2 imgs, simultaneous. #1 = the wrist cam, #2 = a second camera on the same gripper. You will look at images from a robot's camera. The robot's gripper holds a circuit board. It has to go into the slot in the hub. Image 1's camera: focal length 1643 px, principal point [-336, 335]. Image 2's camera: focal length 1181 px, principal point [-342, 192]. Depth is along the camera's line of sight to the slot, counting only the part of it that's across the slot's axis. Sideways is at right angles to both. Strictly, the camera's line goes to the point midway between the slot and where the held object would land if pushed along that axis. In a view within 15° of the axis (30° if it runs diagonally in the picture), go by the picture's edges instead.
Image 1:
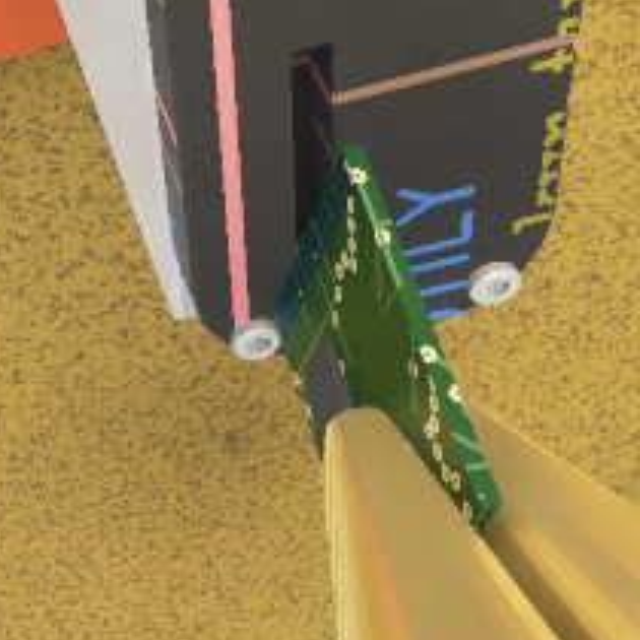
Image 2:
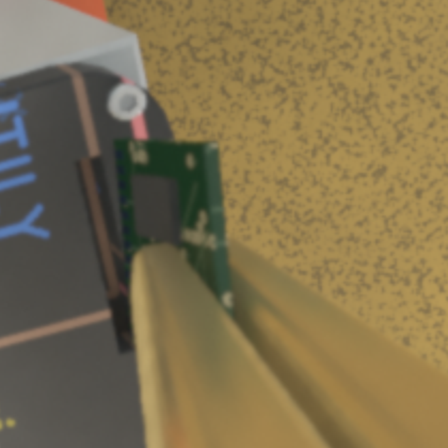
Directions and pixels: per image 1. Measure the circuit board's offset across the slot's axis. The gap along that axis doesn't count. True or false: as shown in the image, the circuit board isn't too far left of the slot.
False
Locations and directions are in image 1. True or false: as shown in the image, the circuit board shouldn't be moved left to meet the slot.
True
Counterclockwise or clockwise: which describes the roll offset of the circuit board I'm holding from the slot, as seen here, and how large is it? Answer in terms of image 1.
Clockwise, 10°.
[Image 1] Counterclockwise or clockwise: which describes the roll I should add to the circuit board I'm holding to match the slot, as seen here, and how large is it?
Counterclockwise, 10°.
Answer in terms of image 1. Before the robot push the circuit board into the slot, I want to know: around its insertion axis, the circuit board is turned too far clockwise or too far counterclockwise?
Too far clockwise
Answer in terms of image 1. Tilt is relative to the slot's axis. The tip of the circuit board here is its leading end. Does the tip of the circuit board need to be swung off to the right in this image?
No.
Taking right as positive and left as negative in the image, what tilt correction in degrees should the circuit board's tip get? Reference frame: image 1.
-4°
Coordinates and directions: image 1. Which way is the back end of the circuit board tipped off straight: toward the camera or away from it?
The back end is tipped away from the camera.
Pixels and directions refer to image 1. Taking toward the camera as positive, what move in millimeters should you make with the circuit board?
2.8 mm
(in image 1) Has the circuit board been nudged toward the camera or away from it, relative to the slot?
Away from it
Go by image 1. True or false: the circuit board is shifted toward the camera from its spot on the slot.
False
